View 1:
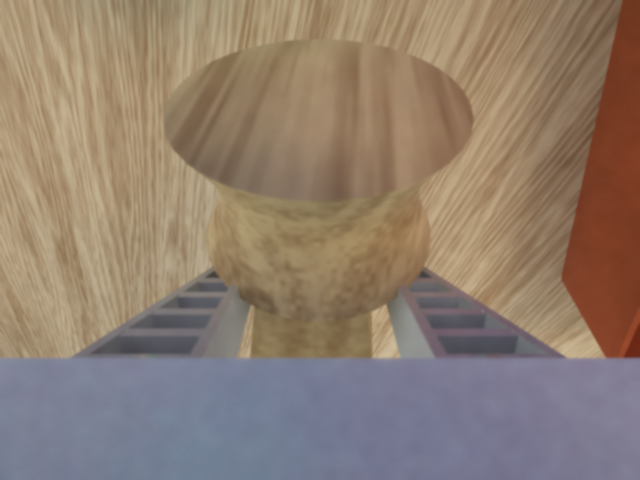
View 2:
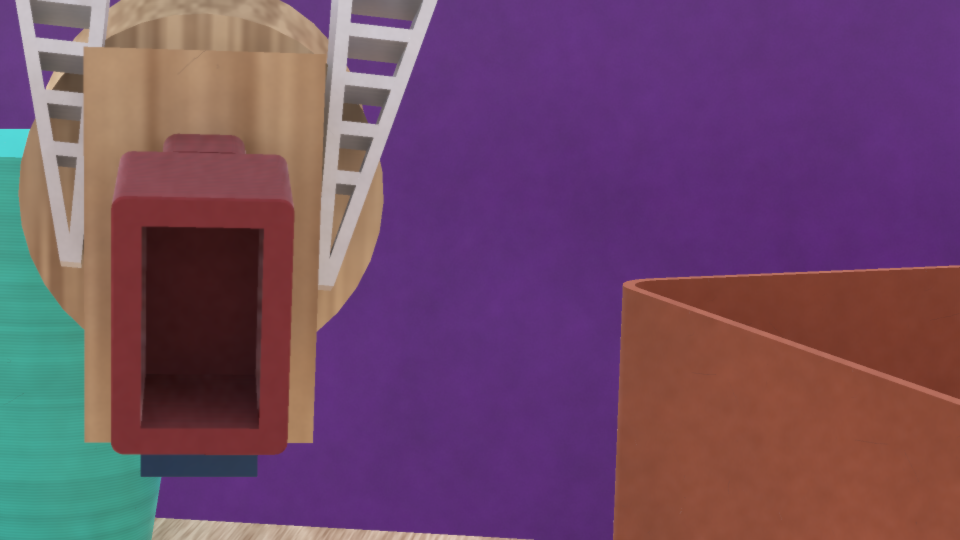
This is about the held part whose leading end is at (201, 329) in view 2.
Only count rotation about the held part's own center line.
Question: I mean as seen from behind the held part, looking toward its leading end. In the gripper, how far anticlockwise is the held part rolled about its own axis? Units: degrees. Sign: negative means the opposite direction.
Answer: -5
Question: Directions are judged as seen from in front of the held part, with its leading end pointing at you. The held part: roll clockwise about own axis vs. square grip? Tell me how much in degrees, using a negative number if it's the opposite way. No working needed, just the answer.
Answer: -5
